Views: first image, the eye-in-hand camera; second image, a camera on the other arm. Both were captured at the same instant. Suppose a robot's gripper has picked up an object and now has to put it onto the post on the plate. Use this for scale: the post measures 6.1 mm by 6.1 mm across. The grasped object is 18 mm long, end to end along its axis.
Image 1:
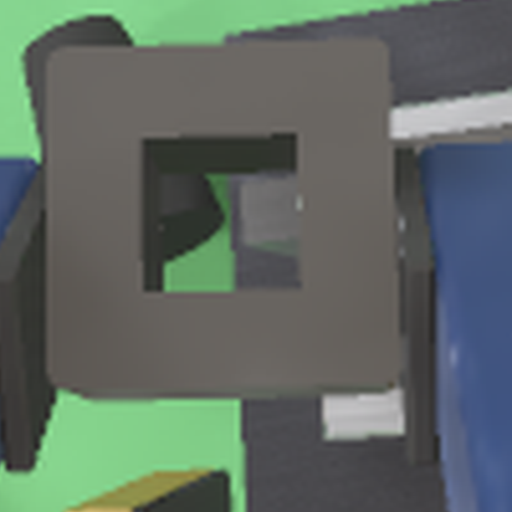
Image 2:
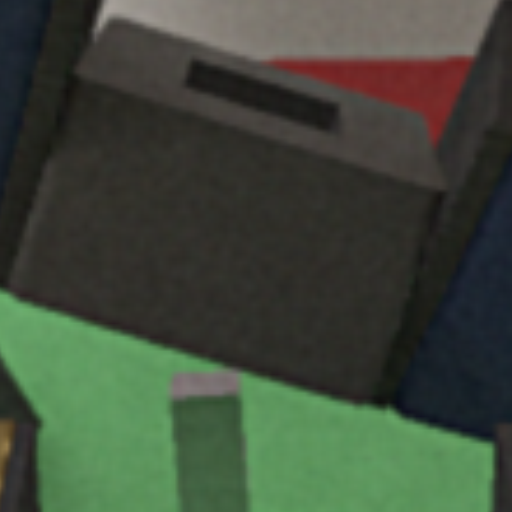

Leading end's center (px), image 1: (233, 242)
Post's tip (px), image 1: (269, 210)
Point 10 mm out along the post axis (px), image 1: (226, 197)
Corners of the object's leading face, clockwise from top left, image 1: (76, 93), (384, 85), (396, 394), (78, 401)
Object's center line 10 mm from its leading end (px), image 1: (226, 227)
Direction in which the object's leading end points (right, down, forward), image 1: [-0.01, 0.32, 0.95]
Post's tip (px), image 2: (205, 383)
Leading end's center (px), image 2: (197, 299)
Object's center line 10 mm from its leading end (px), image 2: (233, 190)
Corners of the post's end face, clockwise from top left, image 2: (172, 373), (240, 369), (240, 393), (169, 397)
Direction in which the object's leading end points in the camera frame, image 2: [-0.31, 0.94, 0.12]
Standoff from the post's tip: 9.2 mm
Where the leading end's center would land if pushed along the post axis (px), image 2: (205, 400)
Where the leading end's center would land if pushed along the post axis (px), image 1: (272, 252)

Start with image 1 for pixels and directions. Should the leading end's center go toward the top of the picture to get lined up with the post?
Yes

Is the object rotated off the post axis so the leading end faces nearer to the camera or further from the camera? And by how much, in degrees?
20° further

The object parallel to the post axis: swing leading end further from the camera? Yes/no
No

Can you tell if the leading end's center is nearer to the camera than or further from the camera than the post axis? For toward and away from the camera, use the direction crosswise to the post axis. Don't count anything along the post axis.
Nearer

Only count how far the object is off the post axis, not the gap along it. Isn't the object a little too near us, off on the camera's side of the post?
Yes

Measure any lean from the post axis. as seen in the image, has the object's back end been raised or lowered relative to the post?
it's been raised.
